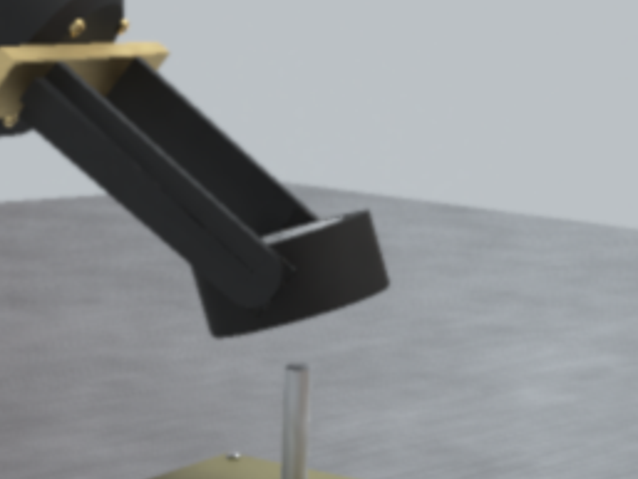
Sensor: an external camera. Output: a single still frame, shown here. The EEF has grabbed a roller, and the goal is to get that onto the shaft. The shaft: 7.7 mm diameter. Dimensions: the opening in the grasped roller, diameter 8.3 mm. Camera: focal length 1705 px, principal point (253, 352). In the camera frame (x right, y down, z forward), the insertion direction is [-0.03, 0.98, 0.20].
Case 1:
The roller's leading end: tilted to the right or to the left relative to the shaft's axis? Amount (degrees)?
Right, 18 degrees

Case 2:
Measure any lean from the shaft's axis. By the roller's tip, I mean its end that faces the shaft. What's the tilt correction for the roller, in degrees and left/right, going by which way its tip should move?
18° left

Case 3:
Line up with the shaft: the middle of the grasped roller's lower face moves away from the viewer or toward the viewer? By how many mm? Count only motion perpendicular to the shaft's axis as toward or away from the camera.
Can't tell exactly from this view: somewhere between 3.0 mm toward and 11.0 mm away. A closer look or another angle would help.

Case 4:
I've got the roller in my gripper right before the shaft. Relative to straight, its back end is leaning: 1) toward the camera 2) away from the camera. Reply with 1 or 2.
2

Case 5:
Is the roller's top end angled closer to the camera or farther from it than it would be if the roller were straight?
It's angled farther from the camera.
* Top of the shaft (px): (298, 364)
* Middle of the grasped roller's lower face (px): (300, 311)
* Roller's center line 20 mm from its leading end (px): (280, 242)
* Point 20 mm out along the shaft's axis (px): (300, 294)
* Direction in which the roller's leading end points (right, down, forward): [0.28, 0.95, 0.11]
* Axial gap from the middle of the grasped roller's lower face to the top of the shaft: 15.4 mm
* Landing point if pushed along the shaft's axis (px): (299, 365)
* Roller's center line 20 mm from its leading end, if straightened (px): (303, 240)
